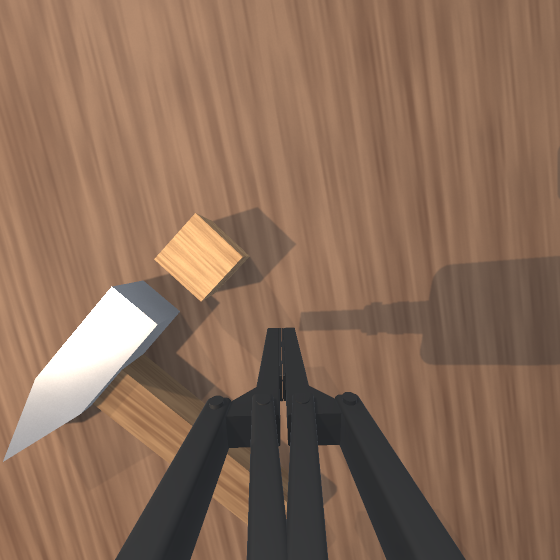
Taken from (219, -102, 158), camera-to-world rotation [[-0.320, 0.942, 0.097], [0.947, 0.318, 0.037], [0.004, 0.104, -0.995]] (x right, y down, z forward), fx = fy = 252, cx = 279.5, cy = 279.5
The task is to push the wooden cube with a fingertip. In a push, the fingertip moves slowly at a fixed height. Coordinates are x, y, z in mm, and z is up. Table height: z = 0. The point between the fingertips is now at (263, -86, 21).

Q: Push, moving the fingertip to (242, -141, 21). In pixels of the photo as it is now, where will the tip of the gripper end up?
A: (198, 269)

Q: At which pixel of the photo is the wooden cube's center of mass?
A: (207, 257)

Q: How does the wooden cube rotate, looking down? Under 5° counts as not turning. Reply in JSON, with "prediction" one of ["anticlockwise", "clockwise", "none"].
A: {"prediction": "clockwise"}
